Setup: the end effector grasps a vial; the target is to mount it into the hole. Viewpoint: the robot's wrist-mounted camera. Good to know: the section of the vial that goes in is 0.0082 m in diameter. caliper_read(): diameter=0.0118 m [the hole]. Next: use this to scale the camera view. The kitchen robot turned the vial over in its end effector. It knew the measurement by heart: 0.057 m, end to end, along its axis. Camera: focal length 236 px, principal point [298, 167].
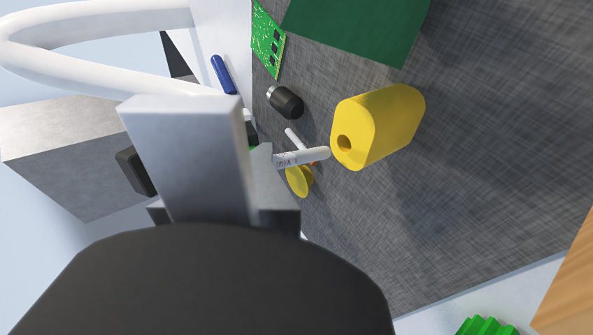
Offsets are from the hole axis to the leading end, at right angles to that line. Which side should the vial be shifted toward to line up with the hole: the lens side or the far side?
the lens side

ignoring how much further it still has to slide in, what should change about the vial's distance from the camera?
make it closer

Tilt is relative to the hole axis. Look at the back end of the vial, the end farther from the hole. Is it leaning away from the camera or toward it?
Toward it

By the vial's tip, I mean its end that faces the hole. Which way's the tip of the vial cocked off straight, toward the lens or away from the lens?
Away

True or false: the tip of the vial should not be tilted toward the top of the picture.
False
